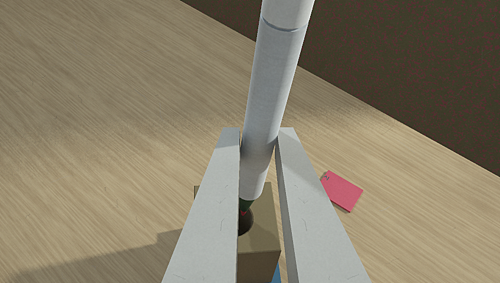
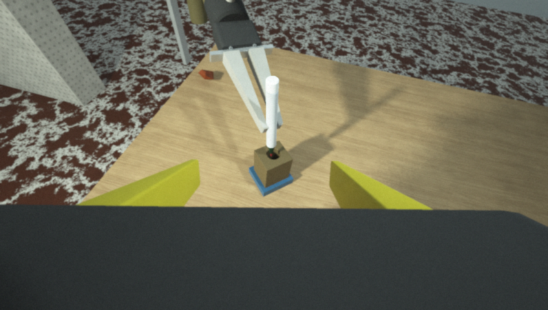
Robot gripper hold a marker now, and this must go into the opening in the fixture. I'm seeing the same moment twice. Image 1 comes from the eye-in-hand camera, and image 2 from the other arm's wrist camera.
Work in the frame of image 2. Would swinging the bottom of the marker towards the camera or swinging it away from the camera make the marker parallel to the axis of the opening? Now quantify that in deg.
towards, 1°
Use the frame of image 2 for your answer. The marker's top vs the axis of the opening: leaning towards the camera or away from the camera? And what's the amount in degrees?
towards, 1°
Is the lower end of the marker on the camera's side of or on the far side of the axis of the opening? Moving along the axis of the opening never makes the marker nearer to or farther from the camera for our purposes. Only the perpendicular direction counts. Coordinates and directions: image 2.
camera's side
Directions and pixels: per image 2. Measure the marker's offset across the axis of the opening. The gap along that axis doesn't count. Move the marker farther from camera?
Yes
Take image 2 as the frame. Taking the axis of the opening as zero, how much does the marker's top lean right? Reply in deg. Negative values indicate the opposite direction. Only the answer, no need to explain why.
-3
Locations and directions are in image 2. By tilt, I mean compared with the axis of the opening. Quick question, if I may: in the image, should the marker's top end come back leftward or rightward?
It should come back 3° rightward.
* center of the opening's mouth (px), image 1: (233, 218)
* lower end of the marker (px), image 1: (242, 214)
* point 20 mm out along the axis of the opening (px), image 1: (233, 200)
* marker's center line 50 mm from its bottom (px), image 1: (253, 163)
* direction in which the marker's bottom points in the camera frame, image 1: [-0.10, 0.60, 0.79]
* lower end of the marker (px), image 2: (271, 155)
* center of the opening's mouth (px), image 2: (273, 153)
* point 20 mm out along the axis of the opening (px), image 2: (274, 145)
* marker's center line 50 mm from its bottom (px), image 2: (271, 134)
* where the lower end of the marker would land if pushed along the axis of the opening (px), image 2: (271, 155)
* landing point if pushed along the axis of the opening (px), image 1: (242, 214)
